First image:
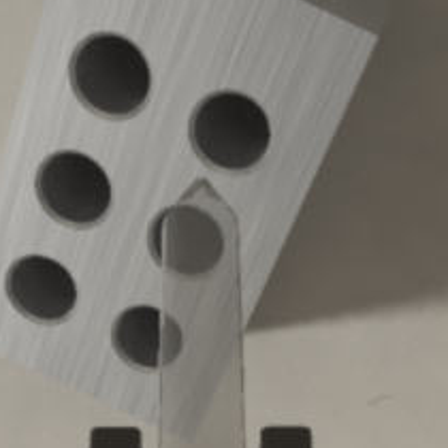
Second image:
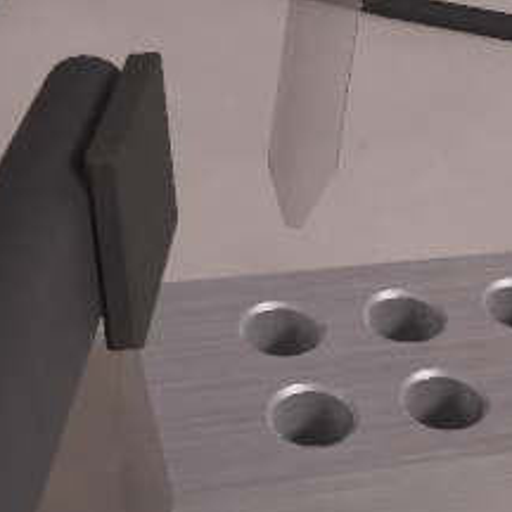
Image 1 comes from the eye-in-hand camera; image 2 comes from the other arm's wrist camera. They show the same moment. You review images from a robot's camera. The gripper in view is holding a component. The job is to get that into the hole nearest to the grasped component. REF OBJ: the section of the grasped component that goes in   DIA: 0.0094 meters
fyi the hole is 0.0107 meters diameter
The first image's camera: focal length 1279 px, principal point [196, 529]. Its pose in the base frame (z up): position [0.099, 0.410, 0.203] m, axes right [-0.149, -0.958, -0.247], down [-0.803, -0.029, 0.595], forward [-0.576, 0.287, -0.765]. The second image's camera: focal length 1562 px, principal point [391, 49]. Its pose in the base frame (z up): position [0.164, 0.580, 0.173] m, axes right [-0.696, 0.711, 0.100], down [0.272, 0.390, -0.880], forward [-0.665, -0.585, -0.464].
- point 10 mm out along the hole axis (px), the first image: [213, 161]
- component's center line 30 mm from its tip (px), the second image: [324, 6]
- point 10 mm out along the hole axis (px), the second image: [287, 269]
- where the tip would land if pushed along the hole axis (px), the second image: [284, 327]
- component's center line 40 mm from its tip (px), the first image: [201, 418]
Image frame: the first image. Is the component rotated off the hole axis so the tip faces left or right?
left
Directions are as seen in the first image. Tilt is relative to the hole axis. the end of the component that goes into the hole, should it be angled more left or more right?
right
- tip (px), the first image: [200, 185]
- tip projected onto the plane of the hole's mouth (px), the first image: [231, 137]
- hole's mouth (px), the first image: [230, 133]
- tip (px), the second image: [293, 226]
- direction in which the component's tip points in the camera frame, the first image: [0.00, -0.79, 0.62]
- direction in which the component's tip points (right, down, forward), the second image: [-0.15, 0.98, 0.13]
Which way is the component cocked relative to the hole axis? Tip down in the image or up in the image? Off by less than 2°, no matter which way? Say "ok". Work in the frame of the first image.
up
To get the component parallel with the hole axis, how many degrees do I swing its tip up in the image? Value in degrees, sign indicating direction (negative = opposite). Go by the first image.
-14
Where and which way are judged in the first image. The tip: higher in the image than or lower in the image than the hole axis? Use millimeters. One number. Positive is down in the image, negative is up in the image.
0.5
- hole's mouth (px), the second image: [282, 328]
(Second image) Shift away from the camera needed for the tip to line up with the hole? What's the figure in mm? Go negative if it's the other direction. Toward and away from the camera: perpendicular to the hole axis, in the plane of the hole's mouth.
-0.3
